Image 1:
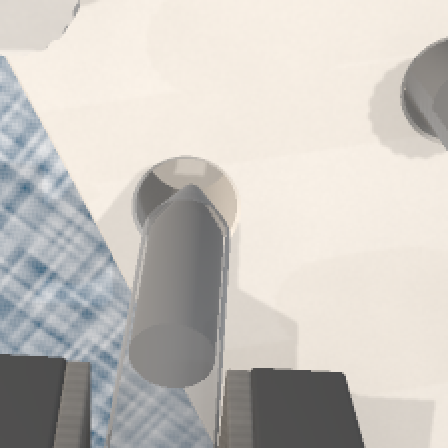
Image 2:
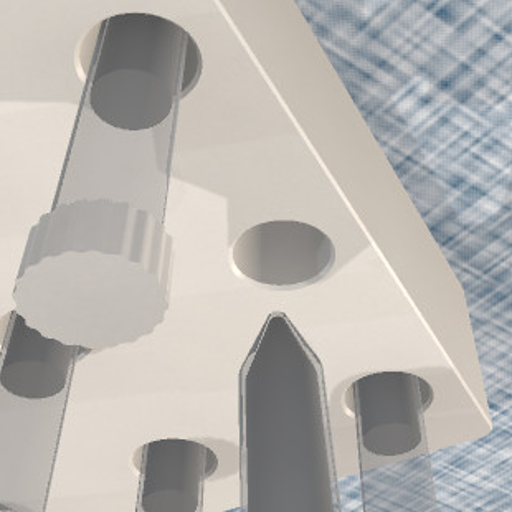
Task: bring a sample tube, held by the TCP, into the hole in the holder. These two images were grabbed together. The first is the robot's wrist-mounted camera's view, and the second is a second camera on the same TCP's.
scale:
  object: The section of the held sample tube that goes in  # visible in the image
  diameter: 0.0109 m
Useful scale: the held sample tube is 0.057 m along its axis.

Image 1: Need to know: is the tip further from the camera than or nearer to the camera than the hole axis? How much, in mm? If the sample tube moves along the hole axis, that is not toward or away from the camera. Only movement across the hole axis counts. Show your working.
Image 1: tip at (191, 193), hole at (186, 208)
Image 2: tip at (277, 318), hole at (282, 256)
Let g be the gap along the axis, d the offset away from image 1's camera, and s the offset to the right in image 1
s ≈ 0.6 mm
In image 1 it looks -2.0 mm out along the axis: 0.37 g + 0.93 d - 0.01 s = -2.0
In image 2 it looks 7.9 mm out along the axis: 0.79 g - 0.61 d - 0.03 s = 7.9
Solving: g = 6.4 mm, d = -4.7 mm
=> 4.7 mm nearer
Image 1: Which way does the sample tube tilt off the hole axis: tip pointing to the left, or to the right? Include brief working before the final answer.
Tip at (191, 193)
30 mm back along its center line: (173, 345)
If it were straight, that would be at (187, 295)
The difference has a component of 11.8 px to the left
At about 9.41 px/mm, that's 11.8 / 9.41 = 1.3 mm
Its rear end leans asin(1.3 / 30) = 2° that way, so its tip points to the right
=> right
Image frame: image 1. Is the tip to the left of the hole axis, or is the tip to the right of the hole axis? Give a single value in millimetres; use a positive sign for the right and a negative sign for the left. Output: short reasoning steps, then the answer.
Tip at (191, 193), hole at (186, 208)
Gap along the axis ≈ 6.4 mm
Pushed straight in, it lands at (192, 176)
Its miss has a component of 4.4 px to the right
Scale that way ≈ 7.26 px/mm
Offset = 4.4 / 7.26 = 0.6 mm
=> 0.6
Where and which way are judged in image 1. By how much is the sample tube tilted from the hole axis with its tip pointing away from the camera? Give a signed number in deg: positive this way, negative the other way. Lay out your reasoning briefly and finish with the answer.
Tip at (191, 193)
30 mm back along its center line: (173, 345)
If it were straight, that would be at (187, 295)
The difference has a component of 53.9 px further from the camera
At about 8.38 px/mm, that's 53.9 / 8.38 = 6.4 mm
Its rear end leans asin(6.4 / 30) = 12° that way, so its tip points nearer to the camera
=> -12
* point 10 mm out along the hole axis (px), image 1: (184, 236)
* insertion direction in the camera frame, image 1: [0.04, -0.36, 0.93]
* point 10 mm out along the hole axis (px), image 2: (282, 321)
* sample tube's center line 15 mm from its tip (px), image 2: (283, 411)
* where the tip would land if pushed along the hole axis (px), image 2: (276, 278)
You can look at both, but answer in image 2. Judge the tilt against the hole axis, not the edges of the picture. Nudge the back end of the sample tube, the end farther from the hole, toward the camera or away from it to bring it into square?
Away from it
